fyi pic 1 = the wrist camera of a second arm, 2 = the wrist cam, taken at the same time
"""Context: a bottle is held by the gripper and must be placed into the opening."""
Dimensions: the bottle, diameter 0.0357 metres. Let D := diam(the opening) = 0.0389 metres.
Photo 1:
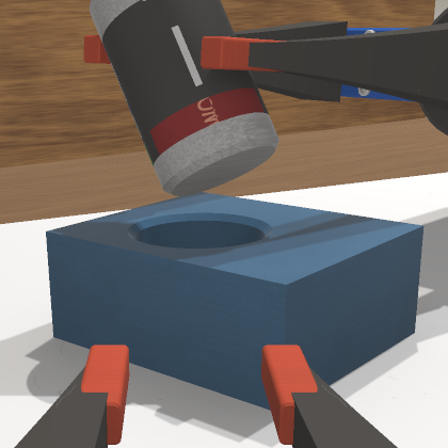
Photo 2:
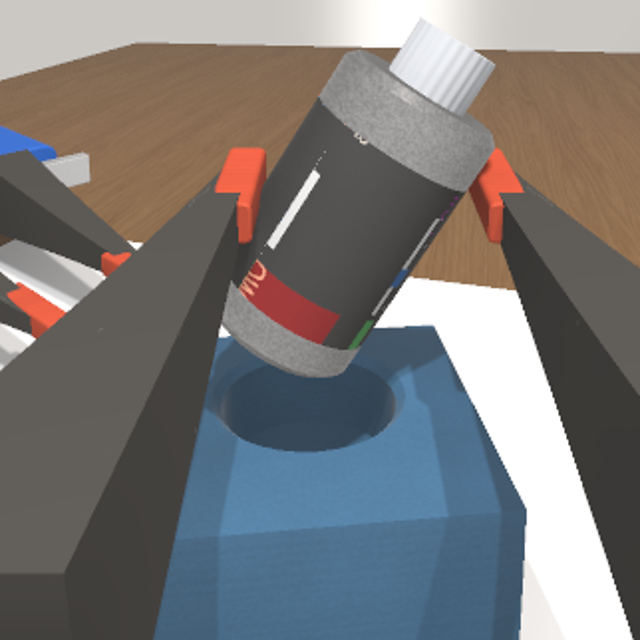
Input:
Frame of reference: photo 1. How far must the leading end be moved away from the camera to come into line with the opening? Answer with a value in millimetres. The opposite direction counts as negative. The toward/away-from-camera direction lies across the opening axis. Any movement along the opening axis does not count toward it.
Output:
+4
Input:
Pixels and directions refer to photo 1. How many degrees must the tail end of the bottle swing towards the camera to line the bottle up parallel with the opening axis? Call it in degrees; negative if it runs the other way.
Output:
+23.6
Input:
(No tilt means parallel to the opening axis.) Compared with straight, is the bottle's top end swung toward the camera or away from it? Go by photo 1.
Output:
The top end is swung away from the camera.
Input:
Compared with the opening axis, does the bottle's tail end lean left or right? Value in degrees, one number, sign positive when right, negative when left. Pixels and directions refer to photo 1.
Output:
-22.1
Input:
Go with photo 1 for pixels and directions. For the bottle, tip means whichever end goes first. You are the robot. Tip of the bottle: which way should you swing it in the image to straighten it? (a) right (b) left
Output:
b
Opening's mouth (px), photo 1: (199, 229)
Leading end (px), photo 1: (223, 171)
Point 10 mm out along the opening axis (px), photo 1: (199, 195)
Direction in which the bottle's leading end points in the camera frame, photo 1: [0.38, 0.92, -0.07]
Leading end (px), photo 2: (273, 325)
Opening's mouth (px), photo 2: (309, 393)
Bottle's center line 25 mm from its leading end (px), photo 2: (334, 232)
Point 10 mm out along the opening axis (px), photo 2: (308, 352)
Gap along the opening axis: 18 mm
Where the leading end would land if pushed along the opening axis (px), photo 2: (274, 399)
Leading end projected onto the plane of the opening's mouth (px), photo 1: (223, 232)
